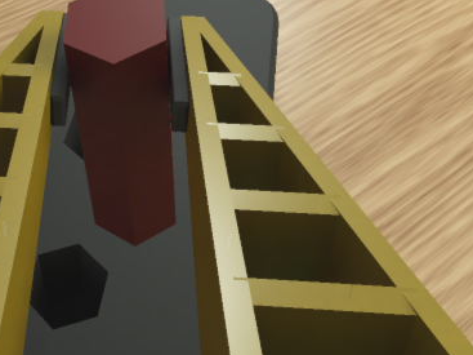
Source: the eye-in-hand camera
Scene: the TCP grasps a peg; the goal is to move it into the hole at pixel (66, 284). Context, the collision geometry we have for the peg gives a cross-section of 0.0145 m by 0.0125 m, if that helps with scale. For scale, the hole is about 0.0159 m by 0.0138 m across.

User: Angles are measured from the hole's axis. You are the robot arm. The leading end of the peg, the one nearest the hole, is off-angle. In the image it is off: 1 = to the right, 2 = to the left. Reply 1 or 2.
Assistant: 1

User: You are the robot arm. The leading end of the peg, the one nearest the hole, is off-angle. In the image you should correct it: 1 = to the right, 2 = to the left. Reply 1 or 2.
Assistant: 2

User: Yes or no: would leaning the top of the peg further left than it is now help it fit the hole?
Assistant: no

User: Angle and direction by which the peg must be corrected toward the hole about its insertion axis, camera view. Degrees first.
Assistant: 12° clockwise

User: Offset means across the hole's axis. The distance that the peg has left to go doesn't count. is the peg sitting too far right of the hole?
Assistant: yes

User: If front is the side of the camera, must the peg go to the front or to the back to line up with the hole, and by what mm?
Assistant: To the back, 1.5 mm.

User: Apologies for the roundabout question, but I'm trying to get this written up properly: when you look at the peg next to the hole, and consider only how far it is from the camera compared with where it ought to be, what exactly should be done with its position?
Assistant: Move it farther from the camera
